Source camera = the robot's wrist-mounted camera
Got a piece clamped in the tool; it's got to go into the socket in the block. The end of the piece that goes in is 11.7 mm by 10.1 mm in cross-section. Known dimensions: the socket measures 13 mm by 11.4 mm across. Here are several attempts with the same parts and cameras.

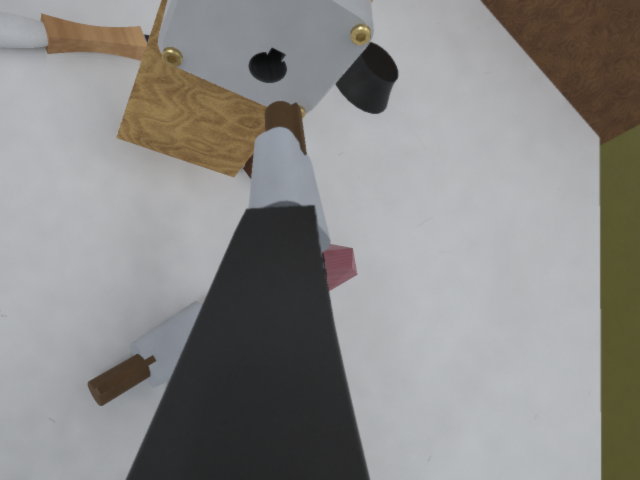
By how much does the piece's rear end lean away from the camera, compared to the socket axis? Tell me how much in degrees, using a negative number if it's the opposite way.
-10

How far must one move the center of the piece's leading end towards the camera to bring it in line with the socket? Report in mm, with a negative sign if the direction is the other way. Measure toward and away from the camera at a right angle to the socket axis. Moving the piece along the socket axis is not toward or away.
2.6
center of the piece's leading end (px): [280, 113]

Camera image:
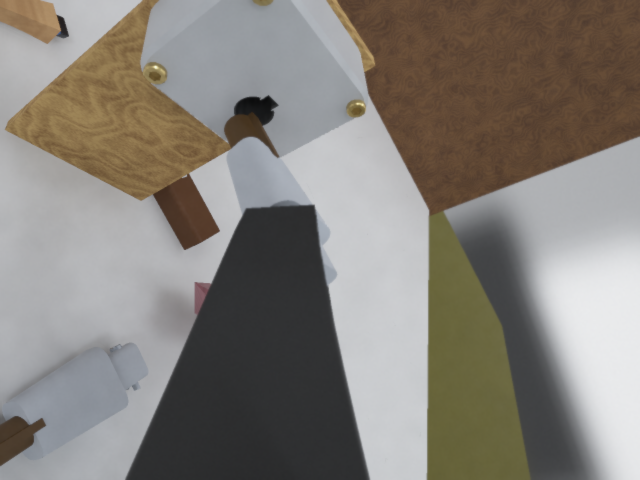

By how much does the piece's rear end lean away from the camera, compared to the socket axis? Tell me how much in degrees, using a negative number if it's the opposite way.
-12

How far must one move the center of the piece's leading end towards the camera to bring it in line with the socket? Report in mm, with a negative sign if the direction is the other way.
4.6
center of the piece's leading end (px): [239, 127]

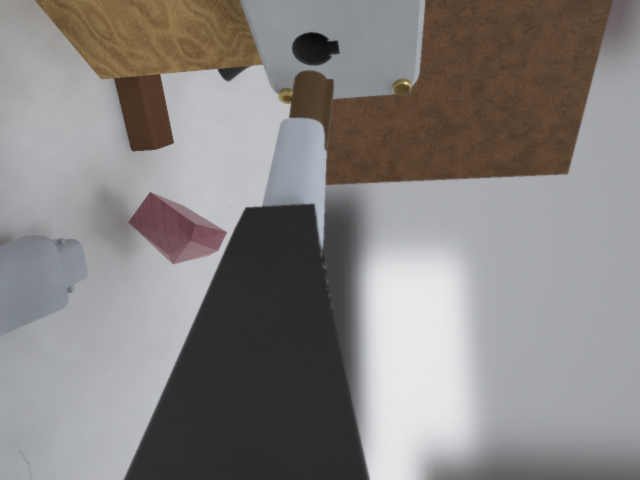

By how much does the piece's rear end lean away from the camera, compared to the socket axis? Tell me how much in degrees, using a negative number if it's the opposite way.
6

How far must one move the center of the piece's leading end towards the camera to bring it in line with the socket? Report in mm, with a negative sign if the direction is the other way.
0.3
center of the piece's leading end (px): [311, 81]

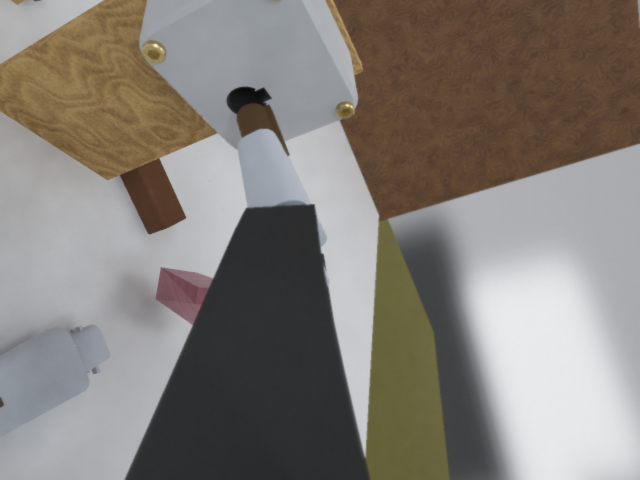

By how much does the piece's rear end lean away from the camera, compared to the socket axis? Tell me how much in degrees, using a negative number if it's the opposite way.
-8

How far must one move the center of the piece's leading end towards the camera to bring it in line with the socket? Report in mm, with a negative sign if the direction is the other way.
0.6
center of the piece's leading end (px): [252, 116]

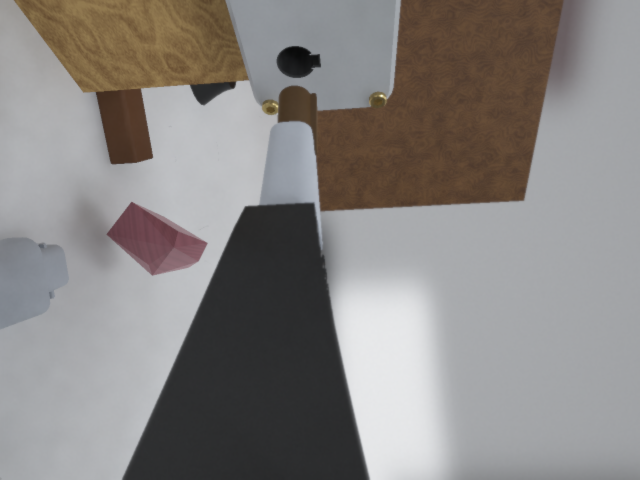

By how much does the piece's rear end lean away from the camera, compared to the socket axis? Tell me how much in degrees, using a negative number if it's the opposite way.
0

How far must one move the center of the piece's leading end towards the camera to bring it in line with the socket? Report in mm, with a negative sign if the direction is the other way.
0.0
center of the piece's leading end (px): [295, 97]

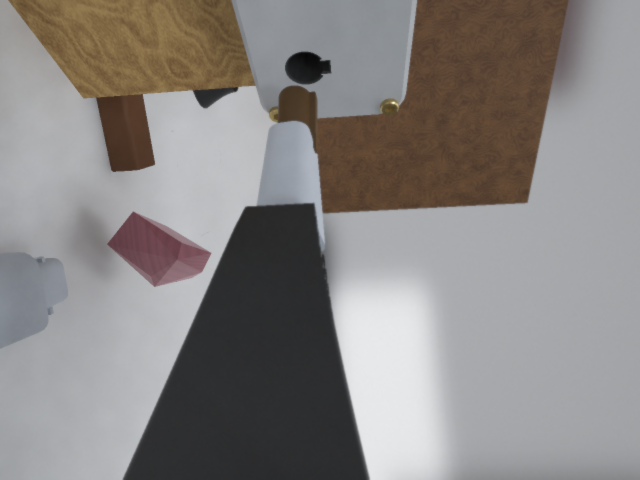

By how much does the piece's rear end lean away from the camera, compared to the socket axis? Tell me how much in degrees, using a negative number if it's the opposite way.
0

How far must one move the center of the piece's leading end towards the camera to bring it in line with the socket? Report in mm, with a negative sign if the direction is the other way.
3.3
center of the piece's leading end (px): [295, 97]

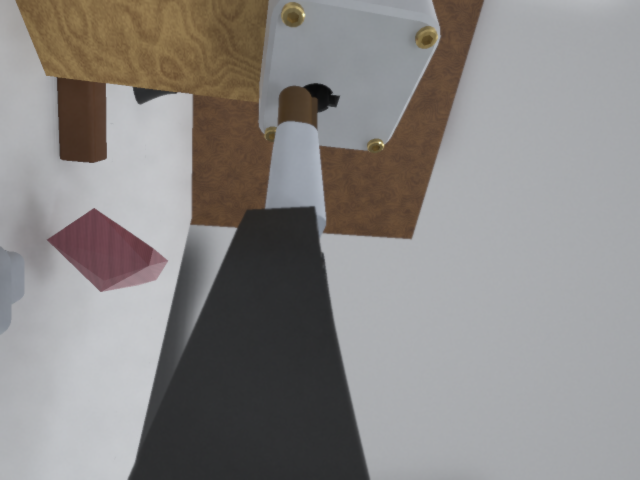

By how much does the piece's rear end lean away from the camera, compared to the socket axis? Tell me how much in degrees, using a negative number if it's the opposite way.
2

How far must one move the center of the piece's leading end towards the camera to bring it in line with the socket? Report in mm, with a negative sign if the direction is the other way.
-6.8
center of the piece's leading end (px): [295, 97]

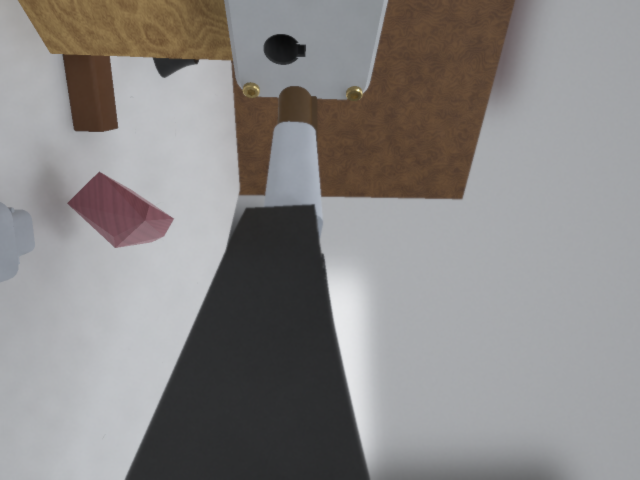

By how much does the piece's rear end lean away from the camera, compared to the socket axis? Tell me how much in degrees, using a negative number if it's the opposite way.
-2

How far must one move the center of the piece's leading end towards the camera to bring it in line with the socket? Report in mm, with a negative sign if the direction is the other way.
-2.9
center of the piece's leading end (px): [295, 97]
